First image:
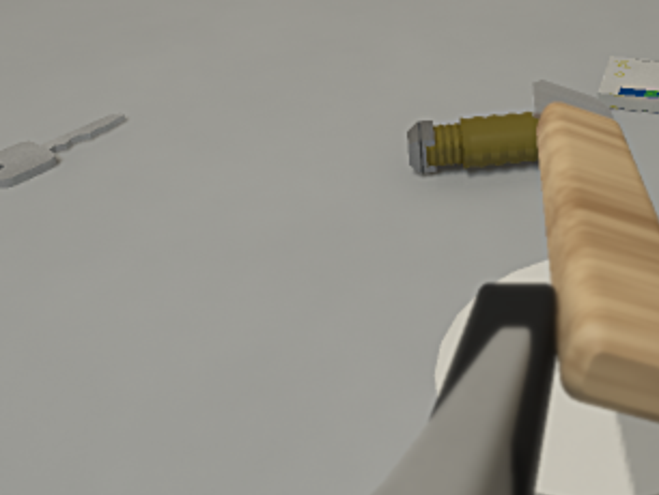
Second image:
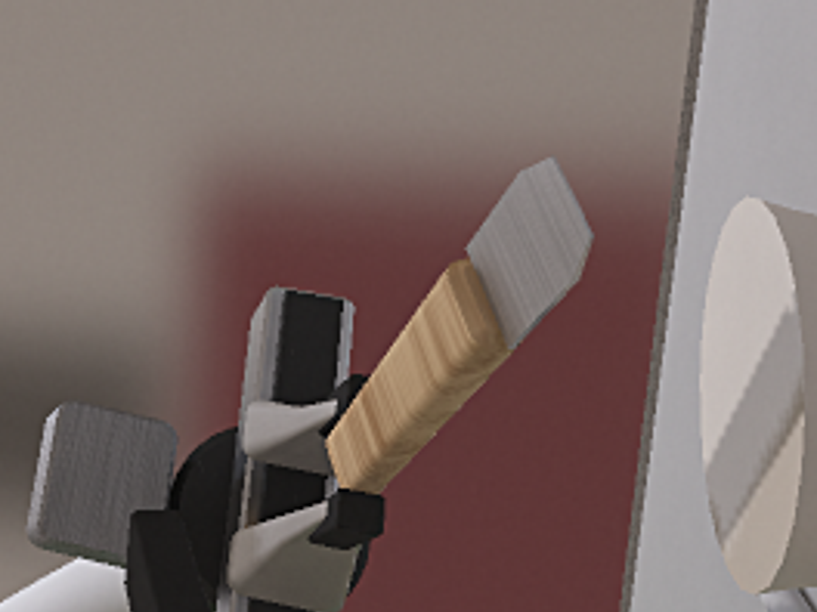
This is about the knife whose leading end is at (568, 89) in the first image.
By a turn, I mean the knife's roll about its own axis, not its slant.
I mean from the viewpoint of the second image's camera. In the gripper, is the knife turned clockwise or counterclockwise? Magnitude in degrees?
21° counterclockwise

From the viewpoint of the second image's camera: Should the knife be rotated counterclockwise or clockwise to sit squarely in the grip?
clockwise
